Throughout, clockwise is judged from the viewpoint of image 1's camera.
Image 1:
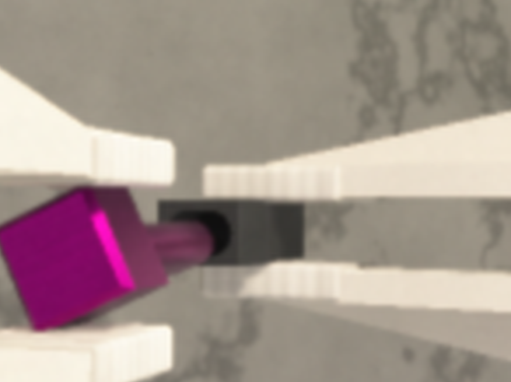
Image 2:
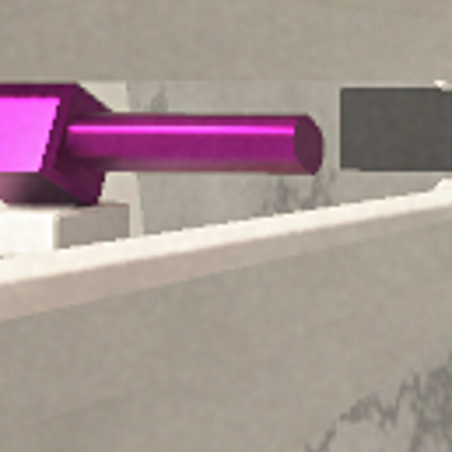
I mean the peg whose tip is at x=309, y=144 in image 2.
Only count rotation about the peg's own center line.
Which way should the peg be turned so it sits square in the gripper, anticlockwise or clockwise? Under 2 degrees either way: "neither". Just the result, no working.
Clockwise
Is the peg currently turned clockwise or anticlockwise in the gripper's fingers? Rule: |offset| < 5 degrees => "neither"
Anticlockwise
